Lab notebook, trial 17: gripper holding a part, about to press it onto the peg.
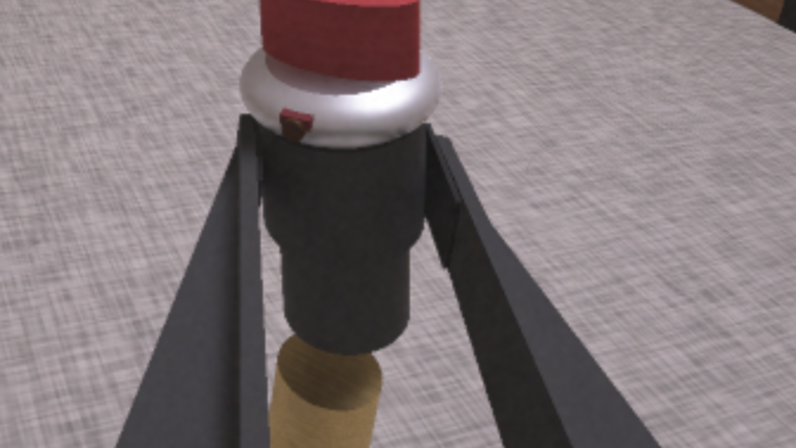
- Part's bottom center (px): (345,308)
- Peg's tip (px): (329,367)
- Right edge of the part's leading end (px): (409,317)
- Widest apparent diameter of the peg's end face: 109 px
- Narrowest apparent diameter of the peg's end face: 77 px
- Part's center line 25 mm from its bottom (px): (342,205)
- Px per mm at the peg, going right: 5.1
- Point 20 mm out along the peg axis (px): (343,286)
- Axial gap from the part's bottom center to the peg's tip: 9.5 mm
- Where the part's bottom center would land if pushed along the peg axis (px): (339,345)
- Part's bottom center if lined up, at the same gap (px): (336,329)

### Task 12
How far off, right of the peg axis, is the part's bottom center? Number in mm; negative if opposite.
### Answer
1.1

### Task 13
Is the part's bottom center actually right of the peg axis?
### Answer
Yes

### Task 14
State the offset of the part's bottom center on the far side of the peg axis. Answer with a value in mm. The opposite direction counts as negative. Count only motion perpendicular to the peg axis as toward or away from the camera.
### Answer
6.7

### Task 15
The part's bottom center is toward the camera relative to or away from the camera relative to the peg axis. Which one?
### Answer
Away

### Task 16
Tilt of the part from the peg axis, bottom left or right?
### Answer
Right

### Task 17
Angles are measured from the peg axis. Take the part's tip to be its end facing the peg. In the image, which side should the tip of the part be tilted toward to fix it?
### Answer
Left
